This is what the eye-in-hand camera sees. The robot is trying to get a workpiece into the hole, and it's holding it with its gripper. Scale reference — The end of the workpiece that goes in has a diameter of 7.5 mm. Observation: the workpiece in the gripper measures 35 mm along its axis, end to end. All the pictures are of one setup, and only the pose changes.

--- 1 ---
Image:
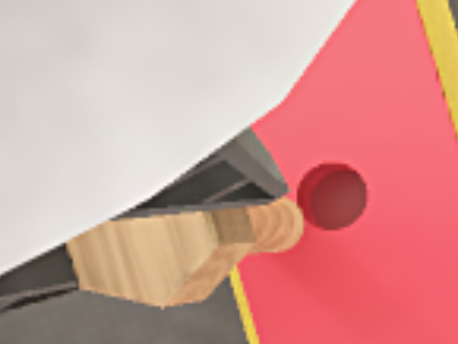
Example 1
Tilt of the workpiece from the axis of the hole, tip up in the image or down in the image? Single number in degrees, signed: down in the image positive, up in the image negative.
-5
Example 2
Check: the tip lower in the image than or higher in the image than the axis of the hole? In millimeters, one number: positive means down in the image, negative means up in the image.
3.9
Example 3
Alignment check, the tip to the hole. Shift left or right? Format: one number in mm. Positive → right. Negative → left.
6.9
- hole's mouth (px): (332, 196)
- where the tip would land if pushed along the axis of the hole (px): (277, 224)

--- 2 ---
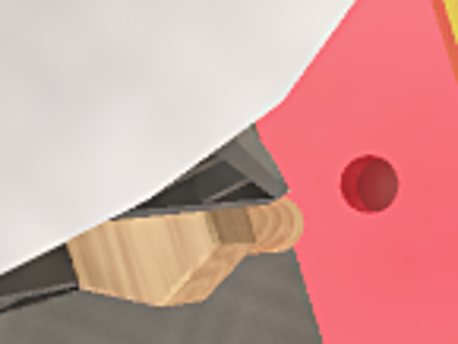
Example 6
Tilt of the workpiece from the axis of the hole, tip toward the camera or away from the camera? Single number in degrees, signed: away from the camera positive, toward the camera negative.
0
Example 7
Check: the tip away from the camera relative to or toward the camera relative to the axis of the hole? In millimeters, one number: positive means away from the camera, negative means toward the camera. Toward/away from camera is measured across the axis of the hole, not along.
4.0
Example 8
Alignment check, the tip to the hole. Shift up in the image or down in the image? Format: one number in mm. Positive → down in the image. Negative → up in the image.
-6.3
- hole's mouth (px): (369, 184)
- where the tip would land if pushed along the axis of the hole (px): (342, 222)

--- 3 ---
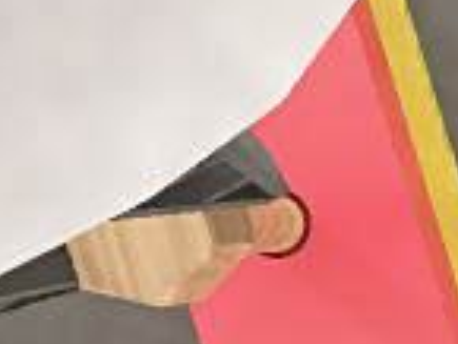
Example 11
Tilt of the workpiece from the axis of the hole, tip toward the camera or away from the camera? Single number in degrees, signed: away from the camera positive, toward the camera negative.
0
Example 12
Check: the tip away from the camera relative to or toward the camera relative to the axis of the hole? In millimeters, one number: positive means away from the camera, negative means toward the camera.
0.0
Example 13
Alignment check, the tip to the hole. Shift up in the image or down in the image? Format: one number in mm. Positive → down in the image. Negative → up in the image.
0.0
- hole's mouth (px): (276, 223)
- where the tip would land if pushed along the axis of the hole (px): (276, 223)

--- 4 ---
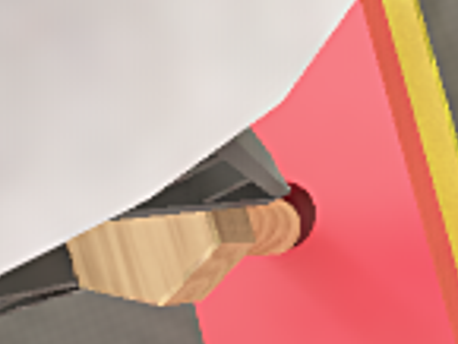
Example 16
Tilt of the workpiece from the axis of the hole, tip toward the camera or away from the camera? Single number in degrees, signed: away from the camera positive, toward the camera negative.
5
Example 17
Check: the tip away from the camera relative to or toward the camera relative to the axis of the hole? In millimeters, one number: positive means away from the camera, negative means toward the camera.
0.6
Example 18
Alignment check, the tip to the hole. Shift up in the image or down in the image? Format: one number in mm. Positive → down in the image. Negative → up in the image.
-1.7
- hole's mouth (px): (281, 215)
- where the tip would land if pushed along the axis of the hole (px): (274, 227)

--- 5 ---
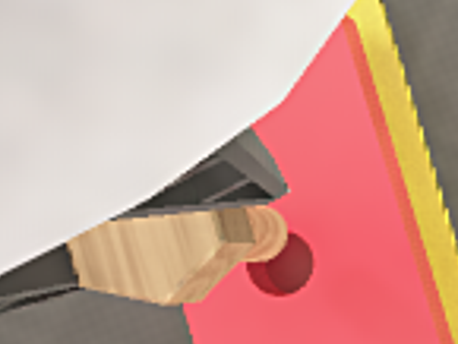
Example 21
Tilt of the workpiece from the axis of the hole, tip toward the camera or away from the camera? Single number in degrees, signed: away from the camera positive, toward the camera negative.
0
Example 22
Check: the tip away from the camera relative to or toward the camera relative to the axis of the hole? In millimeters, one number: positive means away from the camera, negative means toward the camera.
0.4
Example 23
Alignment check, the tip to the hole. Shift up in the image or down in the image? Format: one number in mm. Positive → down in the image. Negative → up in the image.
4.0
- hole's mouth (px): (280, 263)
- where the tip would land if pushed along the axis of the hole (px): (279, 234)

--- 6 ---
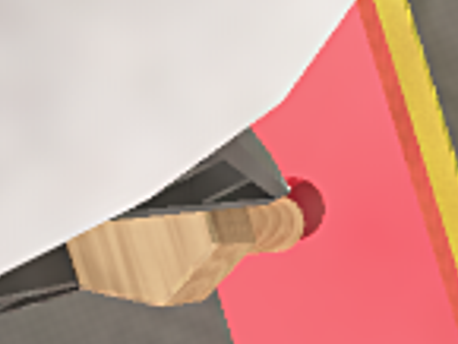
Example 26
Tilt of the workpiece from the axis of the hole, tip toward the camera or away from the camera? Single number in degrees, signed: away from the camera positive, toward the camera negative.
0
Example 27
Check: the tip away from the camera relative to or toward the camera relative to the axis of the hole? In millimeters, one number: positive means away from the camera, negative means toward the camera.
-3.7
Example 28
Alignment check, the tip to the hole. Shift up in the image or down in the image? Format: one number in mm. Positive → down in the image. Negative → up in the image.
-2.1
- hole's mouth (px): (293, 208)
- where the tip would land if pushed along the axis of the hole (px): (318, 223)
